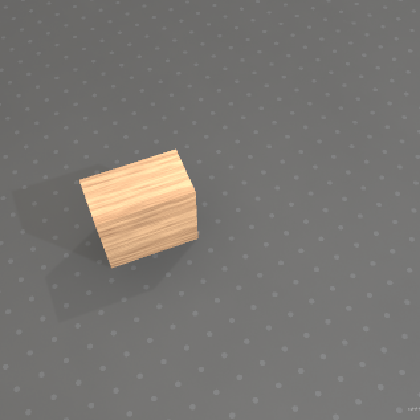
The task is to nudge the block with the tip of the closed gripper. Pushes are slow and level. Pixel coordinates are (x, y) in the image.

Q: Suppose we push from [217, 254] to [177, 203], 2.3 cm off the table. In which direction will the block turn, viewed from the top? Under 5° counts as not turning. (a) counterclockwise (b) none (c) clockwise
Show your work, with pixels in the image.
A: In the image, it goes mostly up.
The center of mass is at [142, 211]. Projected to the push's height, it's at [141, 205].
The push's line passes right of the center of mass.
Pushing up, right of the center of mass, turns it counterclockwise.
Answer: a
